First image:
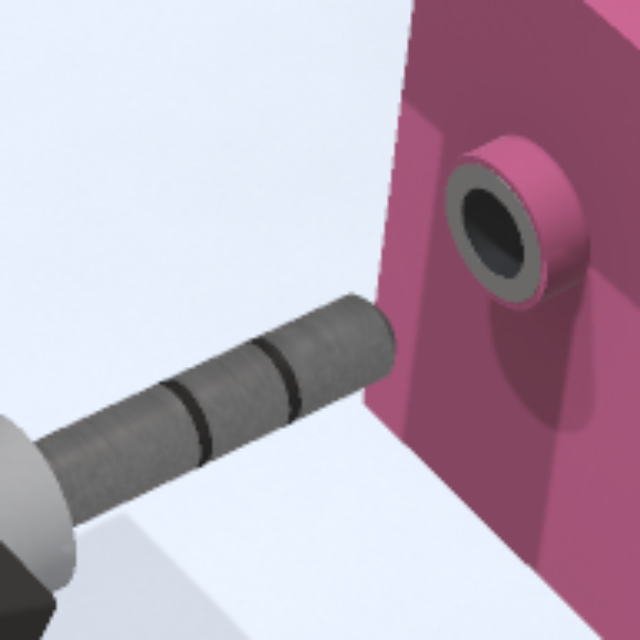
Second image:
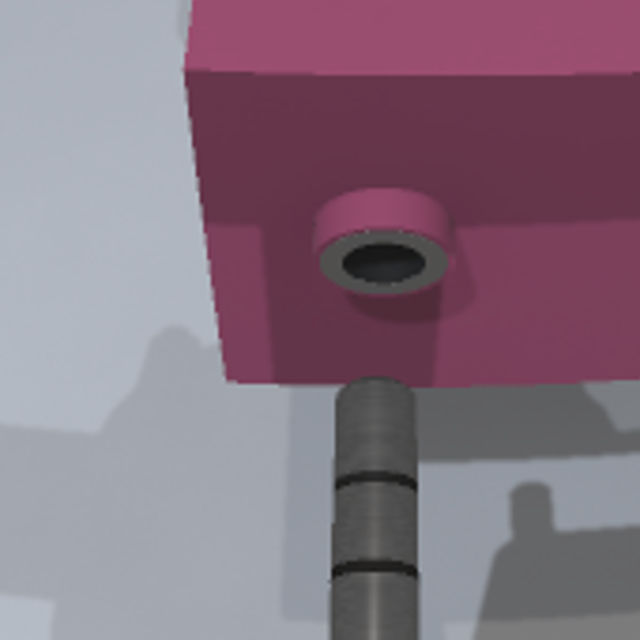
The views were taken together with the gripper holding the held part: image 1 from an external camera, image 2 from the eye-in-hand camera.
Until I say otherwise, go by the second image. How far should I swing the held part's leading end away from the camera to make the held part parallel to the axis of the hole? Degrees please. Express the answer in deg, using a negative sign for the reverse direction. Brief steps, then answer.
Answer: Leading end at (376, 387)
20 mm back along its center line: (374, 613)
If it were straight, that would be at (375, 614)
The difference has a component of 1.0 px nearer to the camera
At about 3.44 px/mm, that's 1.0 / 3.44 = 0.3 mm
Its rear end leans asin(0.3 / 20) = 1° that way, so its leading end points further from the camera
=> -1
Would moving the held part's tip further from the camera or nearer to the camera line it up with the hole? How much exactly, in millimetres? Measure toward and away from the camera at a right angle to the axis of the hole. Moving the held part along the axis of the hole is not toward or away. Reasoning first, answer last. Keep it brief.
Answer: The second image: leading end at (376, 387), hole at (383, 263)
The first image: leading end at (376, 331), hole at (493, 233)
Let g be the gap along the axis, d the offset away from the second image's camera, and s the offset to the right in the second image
s ≈ -0.6 mm
In the second image it looks 10.5 mm out along the axis: 0.86 g + 0.51 d = 10.5
In the first image it looks 2.6 mm across the axis (down is positive): 0.62 d + 0.79 s = 2.6
Solving: g = 9.3 mm, d = 5.0 mm
=> 5.0 mm nearer
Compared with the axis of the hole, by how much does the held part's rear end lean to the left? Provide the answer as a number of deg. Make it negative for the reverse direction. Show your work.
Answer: Leading end at (376, 387)
20 mm back along its center line: (374, 613)
If it were straight, that would be at (375, 614)
The difference has a component of 1.2 px to the left
At about 14.08 px/mm, that's 1.2 / 14.08 = 0.1 mm
Its rear end leans asin(0.1 / 20) = 0° that way
=> 0
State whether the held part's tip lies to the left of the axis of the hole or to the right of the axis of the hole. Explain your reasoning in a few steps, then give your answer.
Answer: Leading end at (376, 387), hole at (383, 263)
Gap along the axis ≈ 9.3 mm
Pushed straight in, it lands at (376, 292)
Its miss has a component of 7.5 px to the left
Scale that way ≈ 12.17 px/mm
Offset = 7.5 / 12.17 = 0.6 mm
=> Left
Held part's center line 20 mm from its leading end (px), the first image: (142, 442)
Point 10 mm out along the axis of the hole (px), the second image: (384, 368)
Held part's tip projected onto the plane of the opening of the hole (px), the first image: (481, 279)
